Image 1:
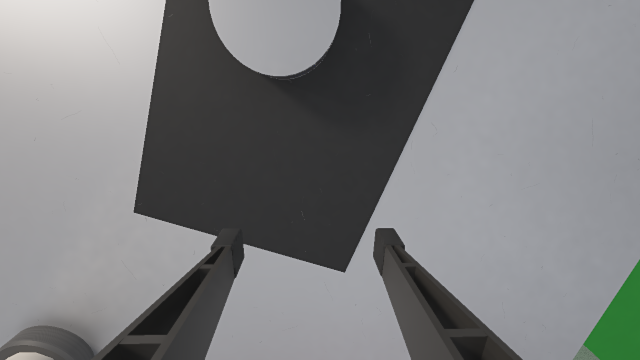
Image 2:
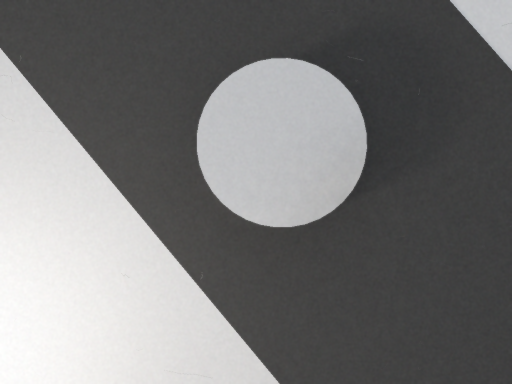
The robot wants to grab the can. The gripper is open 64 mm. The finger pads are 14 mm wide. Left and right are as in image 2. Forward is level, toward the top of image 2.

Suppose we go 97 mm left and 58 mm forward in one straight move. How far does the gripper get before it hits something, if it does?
All the way
